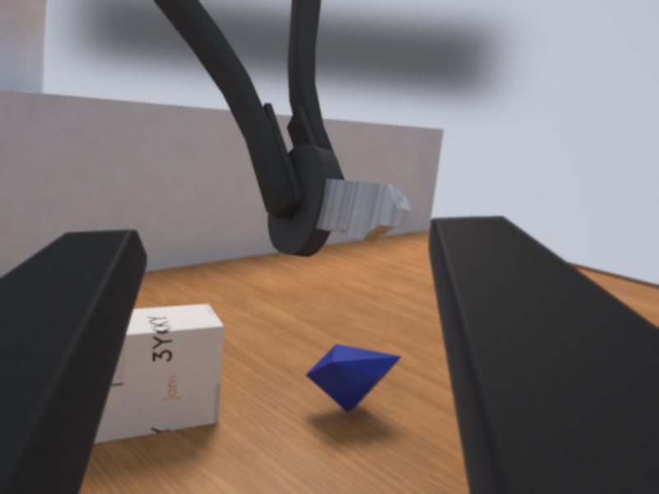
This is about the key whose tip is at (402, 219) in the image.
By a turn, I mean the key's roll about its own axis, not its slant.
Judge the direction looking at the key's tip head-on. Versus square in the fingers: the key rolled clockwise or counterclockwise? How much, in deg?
11° clockwise
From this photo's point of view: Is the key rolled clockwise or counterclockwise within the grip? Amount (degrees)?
11° clockwise
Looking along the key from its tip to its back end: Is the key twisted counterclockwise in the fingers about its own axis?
no
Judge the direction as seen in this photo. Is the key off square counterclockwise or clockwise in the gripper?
clockwise
